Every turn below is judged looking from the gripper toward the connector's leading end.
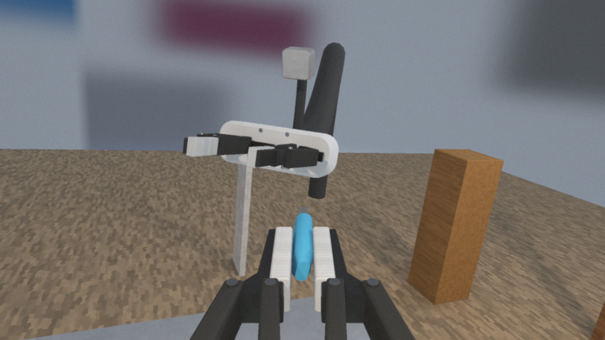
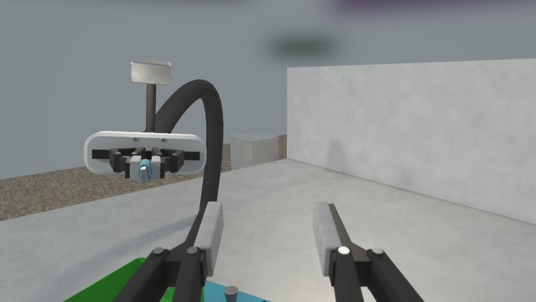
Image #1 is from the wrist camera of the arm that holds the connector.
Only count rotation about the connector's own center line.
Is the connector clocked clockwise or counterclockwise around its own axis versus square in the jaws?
clockwise

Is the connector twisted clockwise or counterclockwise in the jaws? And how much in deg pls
11° clockwise
